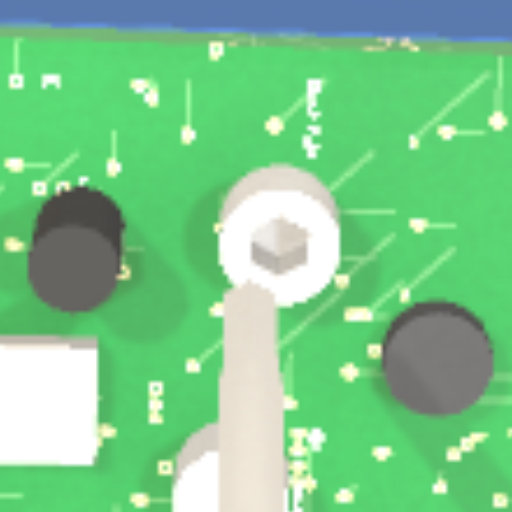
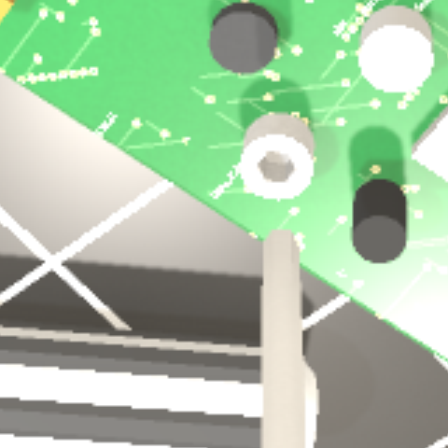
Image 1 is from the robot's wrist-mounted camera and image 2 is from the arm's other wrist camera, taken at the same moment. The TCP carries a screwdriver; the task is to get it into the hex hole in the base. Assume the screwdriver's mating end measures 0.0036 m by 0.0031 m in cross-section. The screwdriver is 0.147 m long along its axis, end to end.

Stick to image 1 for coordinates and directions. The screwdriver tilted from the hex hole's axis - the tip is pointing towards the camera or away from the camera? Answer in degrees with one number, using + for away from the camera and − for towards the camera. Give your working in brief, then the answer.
If it were straight, the screwdriver would be seen about 20° from end-on
It's seen about 27° from end-on
Its back end leans 27 - 20 = 7° away from the camera, so its tip points towards the camera
Answer: -7
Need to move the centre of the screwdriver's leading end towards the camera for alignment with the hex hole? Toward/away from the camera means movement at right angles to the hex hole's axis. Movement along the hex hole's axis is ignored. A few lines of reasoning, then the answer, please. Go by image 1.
Image 1: tip at (249, 305), hex hole at (280, 247)
Image 2: tip at (280, 242), hex hole at (276, 167)
Let g be the gap along the axis, d the offset away from image 1's camera, and s the offset to the right in image 1
s ≈ -1.9 mm
In image 1 it looks 3.4 mm out along the axis: 0.32 g + 0.95 d + 0.01 s = 3.4
In image 2 it looks 7.4 mm out along the axis: 0.48 g - 0.78 d - 0.4 s = 7.4
Solving: g = 12.7 mm, d = -0.7 mm
Answer: no
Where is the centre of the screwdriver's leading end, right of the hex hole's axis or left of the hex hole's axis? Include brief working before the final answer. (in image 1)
Tip at (249, 305), hex hole at (280, 247)
Gap along the axis ≈ 12.8 mm
Pushed straight in, it lands at (250, 237)
Its miss has a component of 29.5 px left
Scale that way ≈ 15.72 px/mm
Offset = 29.5 / 15.72 = 1.9 mm
Answer: left
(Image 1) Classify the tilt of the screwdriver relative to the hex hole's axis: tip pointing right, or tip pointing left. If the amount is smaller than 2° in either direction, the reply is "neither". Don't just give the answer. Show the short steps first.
Tip at (249, 305)
10 mm back along its center line: (250, 383)
If it were straight, that would be at (249, 364)
The difference has a component of 1.1 px right
At about 17.63 px/mm, that's 1.1 / 17.63 = 0.1 mm
Its back end leans asin(0.1 / 10) = 1° that way, so its tip points left
Answer: neither
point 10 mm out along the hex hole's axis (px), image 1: (281, 300)
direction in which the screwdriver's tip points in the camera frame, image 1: [-0.01, -0.37, 0.93]
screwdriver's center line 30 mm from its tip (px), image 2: (283, 389)
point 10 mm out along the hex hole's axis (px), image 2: (270, 214)
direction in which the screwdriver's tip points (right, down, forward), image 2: [-0.01, -0.31, 0.95]
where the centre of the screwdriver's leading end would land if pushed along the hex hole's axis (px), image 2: (287, 181)
